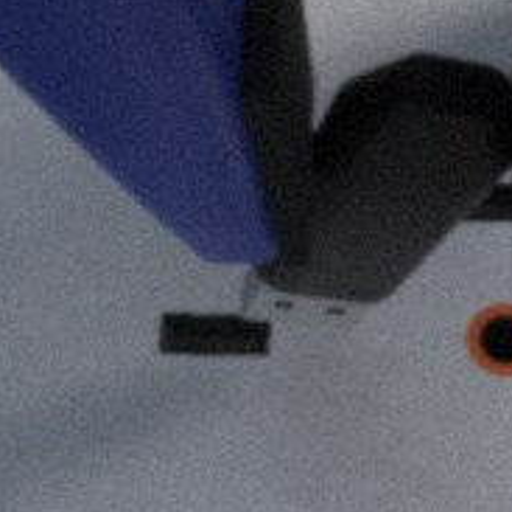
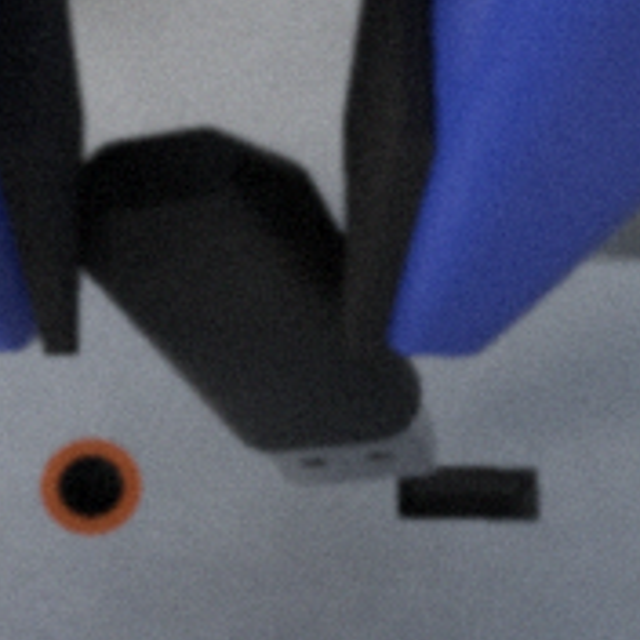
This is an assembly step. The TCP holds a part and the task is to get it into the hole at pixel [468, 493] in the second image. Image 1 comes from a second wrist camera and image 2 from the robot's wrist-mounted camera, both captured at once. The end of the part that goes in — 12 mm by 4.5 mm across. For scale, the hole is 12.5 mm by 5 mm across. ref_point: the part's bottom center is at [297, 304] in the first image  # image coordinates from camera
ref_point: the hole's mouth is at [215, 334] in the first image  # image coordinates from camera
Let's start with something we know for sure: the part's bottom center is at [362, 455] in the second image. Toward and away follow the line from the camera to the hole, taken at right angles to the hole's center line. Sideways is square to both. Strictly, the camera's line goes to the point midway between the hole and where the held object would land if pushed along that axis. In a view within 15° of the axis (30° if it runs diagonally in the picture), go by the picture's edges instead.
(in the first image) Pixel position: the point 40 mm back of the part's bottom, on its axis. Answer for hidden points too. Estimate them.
[420, 137]
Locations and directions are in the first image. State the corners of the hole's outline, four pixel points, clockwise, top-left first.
[161, 312], [271, 314], [269, 356], [158, 354]
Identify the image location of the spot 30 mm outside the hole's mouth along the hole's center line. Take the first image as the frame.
[163, 224]
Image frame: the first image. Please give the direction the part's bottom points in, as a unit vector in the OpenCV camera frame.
[-0.35, 0.23, 0.91]
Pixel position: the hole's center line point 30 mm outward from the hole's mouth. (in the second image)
[536, 365]
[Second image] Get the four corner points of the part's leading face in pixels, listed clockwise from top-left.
[291, 436], [435, 421], [437, 475], [291, 488]
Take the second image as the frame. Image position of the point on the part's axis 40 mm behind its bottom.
[204, 236]
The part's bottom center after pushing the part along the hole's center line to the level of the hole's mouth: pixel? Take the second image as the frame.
[352, 491]
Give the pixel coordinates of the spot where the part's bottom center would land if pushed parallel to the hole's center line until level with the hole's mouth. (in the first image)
[305, 335]
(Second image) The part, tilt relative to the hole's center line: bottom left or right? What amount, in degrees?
right, 17°
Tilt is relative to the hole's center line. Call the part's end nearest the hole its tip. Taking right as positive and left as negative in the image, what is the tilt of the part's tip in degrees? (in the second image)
17°
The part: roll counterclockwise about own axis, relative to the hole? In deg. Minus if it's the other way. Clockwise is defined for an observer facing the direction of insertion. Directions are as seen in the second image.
+1
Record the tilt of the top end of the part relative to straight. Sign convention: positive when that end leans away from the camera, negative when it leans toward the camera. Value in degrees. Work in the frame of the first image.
-8°
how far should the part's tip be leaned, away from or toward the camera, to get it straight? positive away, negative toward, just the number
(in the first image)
-8°
